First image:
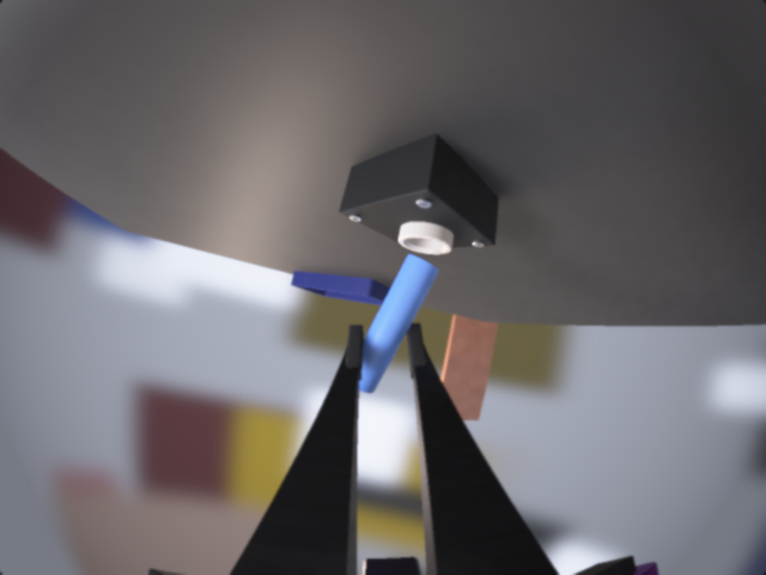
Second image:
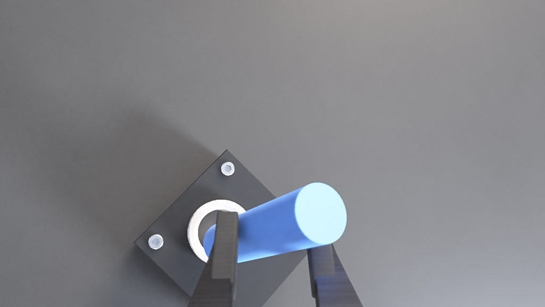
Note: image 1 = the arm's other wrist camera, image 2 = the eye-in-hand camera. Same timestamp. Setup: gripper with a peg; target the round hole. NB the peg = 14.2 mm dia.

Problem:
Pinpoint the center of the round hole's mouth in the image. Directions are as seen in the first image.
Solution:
(424, 245)
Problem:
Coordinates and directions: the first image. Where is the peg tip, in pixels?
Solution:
(423, 262)
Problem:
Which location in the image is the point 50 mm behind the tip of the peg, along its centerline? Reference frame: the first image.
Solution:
(368, 368)
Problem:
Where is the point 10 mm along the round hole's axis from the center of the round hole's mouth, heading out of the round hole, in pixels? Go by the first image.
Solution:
(421, 268)
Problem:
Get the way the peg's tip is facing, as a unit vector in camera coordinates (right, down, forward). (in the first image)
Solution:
[0.46, -0.89, -0.03]
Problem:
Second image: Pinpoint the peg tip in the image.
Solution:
(223, 244)
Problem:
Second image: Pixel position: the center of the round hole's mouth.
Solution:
(221, 232)
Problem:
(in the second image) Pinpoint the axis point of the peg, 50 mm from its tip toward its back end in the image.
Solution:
(302, 218)
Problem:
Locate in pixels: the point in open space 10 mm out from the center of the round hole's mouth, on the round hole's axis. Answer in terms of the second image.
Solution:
(224, 233)
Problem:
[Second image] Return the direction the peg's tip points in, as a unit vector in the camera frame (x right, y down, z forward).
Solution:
[-0.47, 0.29, 0.83]
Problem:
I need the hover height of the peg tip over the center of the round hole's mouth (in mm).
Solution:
8.3 mm
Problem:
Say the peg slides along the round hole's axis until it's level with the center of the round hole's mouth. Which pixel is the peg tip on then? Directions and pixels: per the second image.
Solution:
(220, 242)
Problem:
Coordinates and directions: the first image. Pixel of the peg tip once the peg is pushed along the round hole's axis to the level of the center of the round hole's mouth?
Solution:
(426, 243)
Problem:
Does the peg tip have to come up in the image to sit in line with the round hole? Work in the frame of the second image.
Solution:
Yes
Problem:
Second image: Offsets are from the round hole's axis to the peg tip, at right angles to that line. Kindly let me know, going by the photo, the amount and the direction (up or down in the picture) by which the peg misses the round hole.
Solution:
Down, 3.7 mm
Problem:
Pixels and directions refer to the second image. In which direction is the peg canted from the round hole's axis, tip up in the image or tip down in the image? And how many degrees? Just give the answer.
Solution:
Down, 10 degrees
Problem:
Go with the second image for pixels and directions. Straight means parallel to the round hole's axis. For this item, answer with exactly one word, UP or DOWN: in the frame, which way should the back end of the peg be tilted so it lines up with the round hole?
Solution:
DOWN
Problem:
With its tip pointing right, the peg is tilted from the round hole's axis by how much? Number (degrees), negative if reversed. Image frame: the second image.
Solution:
-16
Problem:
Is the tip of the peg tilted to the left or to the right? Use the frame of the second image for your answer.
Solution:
The tip is tilted to the left.
